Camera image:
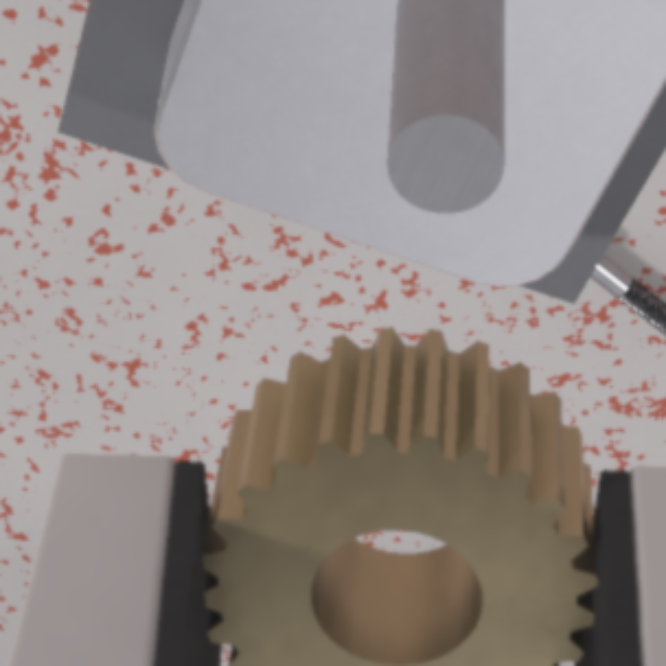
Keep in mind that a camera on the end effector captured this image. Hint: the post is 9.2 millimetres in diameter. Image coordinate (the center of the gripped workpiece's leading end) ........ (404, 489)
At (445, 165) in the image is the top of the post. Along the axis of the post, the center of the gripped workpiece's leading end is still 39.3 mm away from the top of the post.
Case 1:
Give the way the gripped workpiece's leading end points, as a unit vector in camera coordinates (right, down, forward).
[0.06, -0.66, 0.75]
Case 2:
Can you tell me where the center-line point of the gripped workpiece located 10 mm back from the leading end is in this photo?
(397, 584)
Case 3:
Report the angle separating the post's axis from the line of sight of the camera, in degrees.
36
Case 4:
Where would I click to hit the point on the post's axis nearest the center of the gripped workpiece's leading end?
(433, 524)
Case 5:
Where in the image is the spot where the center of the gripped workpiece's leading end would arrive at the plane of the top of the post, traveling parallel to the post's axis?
(421, 130)
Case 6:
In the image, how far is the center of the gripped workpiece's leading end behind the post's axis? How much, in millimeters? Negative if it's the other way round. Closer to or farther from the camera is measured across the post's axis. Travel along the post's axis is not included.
-3.2
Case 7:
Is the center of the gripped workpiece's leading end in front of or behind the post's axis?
in front
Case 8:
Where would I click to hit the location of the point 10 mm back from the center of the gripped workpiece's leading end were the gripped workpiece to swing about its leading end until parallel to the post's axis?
(399, 603)
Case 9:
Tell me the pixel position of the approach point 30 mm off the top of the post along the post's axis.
(437, 427)
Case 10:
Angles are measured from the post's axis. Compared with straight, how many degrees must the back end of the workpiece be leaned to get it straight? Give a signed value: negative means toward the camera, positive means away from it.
+9°
